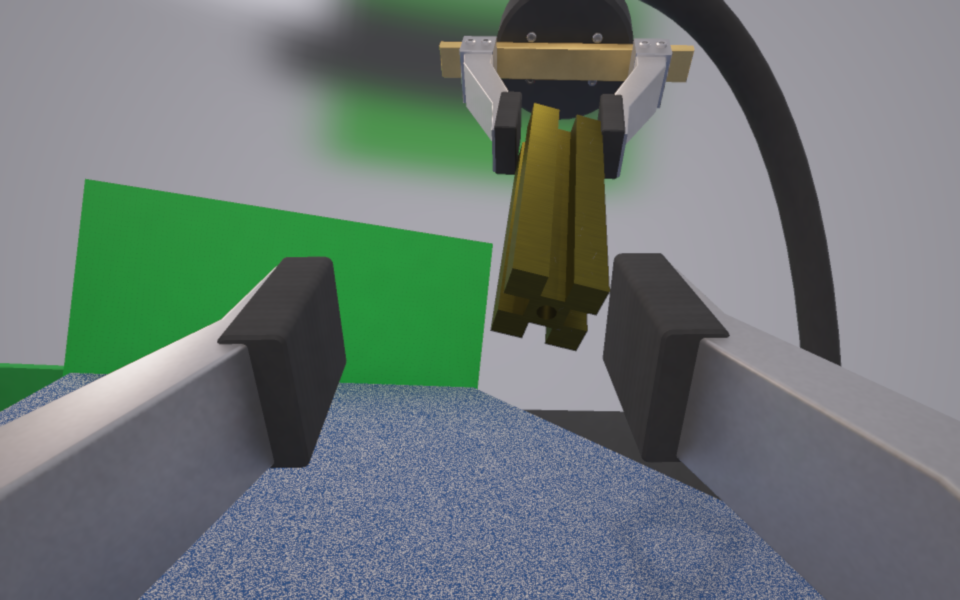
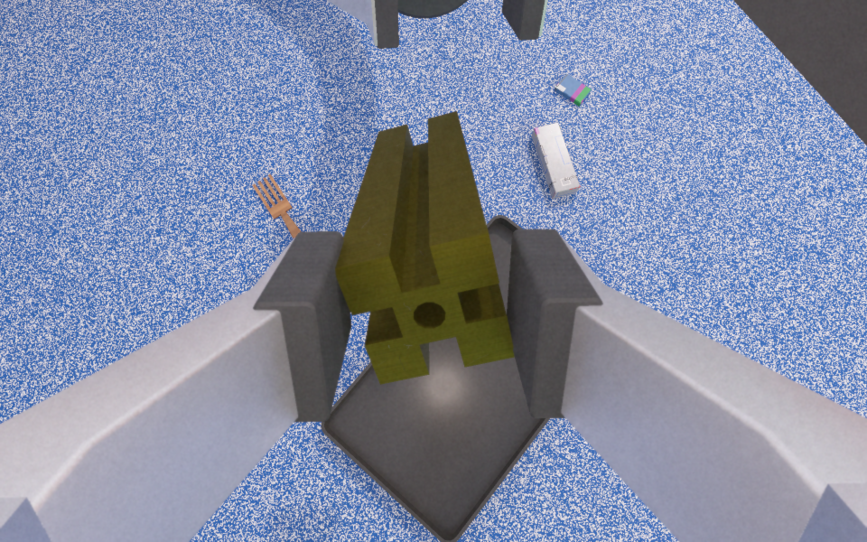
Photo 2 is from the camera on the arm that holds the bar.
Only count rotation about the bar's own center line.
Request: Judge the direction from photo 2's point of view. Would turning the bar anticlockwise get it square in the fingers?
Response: No
